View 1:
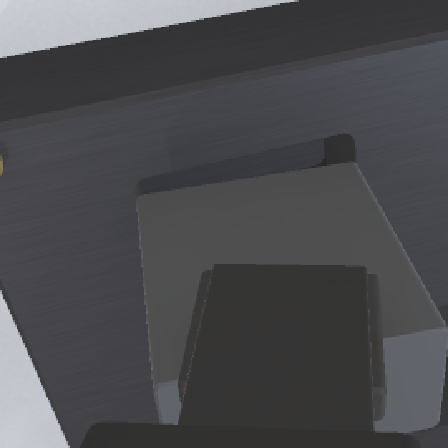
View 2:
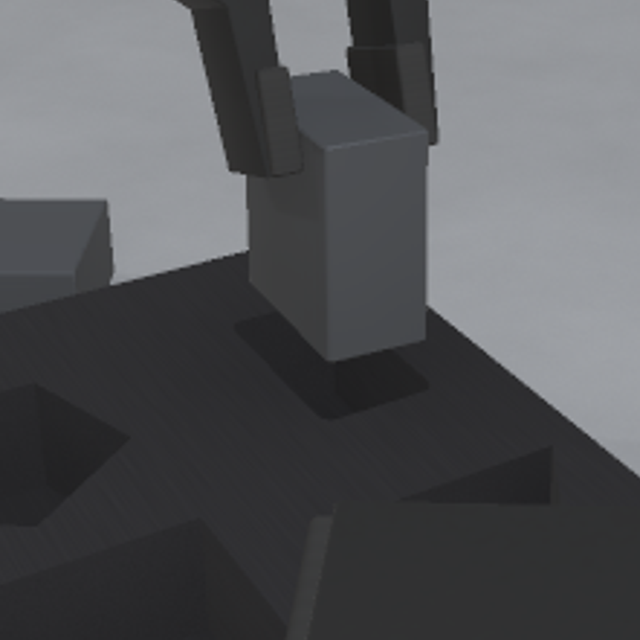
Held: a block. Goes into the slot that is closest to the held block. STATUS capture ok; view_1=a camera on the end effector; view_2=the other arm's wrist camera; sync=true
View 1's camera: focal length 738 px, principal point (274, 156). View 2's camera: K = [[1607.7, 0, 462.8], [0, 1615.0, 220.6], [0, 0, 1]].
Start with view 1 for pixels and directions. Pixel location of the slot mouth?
(253, 204)
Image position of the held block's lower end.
(252, 223)
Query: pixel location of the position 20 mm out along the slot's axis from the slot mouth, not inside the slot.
(282, 283)
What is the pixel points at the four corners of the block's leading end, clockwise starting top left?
(135, 194), (356, 159), (355, 248), (152, 284)
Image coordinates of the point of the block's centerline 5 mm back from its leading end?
(258, 242)
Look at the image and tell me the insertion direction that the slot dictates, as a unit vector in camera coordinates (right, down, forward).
[-0.24, -0.54, 0.80]
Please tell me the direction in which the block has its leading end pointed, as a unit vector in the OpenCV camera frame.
[-0.21, -0.53, 0.83]
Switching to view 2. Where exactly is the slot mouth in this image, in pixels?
(328, 355)
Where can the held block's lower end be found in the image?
(334, 310)
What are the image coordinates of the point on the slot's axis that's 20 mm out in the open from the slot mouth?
(325, 252)
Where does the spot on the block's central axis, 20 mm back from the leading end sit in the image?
(333, 203)
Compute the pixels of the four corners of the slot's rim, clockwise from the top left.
(227, 324), (331, 295), (435, 387), (324, 422)
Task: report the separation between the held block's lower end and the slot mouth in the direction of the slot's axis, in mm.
7.5
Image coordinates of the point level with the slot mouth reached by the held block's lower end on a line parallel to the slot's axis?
(336, 347)
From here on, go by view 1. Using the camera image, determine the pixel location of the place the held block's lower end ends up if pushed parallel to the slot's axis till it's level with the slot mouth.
(242, 196)
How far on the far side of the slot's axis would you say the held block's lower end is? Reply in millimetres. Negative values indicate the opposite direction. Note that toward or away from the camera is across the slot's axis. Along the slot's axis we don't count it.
-2.6
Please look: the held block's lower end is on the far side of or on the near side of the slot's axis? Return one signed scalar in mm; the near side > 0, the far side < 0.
2.6
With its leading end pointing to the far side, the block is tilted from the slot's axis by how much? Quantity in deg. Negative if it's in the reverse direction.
2
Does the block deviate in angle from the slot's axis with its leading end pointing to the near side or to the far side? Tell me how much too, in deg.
2° to the far side
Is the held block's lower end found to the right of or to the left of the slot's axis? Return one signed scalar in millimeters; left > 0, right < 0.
1.2
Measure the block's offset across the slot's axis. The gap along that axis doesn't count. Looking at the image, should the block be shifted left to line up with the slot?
No
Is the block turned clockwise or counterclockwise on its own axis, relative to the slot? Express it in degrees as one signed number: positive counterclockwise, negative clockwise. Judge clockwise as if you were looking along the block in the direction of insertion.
-3
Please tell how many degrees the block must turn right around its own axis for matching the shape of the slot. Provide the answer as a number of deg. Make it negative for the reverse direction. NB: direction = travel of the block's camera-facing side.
-3
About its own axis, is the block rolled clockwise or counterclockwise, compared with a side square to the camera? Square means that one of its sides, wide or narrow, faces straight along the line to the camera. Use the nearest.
Clockwise
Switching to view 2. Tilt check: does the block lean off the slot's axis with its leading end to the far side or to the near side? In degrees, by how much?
3° to the near side
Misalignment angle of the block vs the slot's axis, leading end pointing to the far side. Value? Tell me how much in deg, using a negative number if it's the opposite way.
-3
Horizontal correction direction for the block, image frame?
left
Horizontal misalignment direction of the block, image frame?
right
